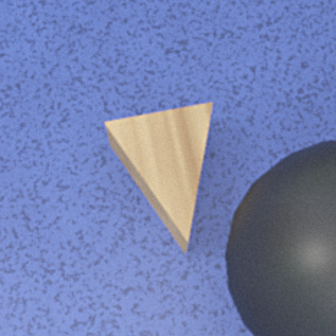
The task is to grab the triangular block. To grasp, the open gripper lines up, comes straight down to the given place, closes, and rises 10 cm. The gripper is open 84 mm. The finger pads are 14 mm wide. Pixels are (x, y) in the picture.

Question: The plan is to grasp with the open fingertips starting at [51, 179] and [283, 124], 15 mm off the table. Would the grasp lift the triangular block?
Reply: Yes.
